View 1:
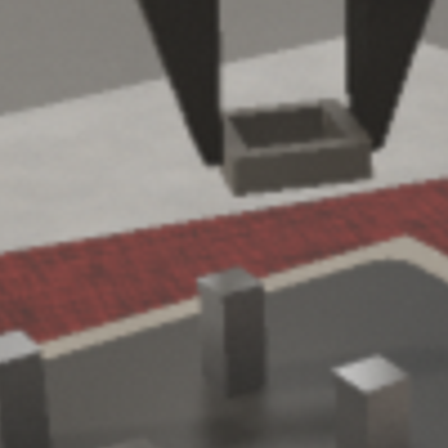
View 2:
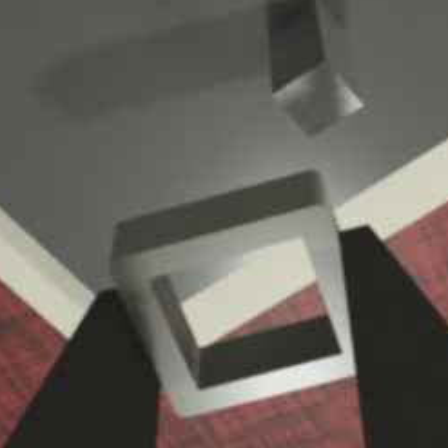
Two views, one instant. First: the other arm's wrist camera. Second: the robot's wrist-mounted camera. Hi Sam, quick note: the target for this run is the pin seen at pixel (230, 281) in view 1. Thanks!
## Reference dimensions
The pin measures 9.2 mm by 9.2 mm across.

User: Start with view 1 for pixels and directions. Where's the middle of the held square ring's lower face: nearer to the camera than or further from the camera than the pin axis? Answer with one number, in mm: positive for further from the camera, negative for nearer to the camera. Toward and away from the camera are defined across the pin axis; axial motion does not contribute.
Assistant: 15.2
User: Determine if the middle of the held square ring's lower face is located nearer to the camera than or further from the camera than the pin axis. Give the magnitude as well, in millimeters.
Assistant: Further, 15.2 mm
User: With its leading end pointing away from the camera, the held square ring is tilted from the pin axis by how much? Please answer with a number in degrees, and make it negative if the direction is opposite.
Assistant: 0
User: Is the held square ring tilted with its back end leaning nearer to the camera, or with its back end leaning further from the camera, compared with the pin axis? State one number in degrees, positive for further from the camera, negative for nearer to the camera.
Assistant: 0
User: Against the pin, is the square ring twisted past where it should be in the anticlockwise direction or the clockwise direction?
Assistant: clockwise
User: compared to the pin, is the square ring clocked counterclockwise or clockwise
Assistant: clockwise
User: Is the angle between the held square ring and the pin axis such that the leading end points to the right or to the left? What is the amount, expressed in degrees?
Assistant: Right, 1 degree
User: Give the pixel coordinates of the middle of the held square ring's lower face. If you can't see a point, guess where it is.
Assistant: (287, 164)
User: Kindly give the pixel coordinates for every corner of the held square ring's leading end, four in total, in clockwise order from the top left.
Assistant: (205, 148), (338, 133), (374, 181), (232, 198)
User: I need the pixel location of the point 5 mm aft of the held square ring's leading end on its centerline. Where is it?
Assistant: (287, 140)
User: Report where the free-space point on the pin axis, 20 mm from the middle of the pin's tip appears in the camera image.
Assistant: (226, 183)
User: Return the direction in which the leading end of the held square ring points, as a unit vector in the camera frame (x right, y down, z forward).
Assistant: [0.02, 0.91, 0.41]
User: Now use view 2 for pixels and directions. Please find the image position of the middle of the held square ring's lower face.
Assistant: (246, 275)
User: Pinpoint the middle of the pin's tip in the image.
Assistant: (317, 100)
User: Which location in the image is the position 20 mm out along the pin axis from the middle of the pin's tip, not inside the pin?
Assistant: (330, 183)
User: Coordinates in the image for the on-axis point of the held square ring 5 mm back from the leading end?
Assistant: (247, 302)
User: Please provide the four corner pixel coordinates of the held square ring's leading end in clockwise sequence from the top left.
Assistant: (111, 222), (319, 165), (372, 325), (181, 374)
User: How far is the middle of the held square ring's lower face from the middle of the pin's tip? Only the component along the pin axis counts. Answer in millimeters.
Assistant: 17.6 mm
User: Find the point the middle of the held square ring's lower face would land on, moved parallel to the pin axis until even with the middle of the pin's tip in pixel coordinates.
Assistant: (245, 196)
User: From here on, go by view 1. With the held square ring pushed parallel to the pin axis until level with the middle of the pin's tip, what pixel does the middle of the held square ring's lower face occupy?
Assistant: (290, 246)
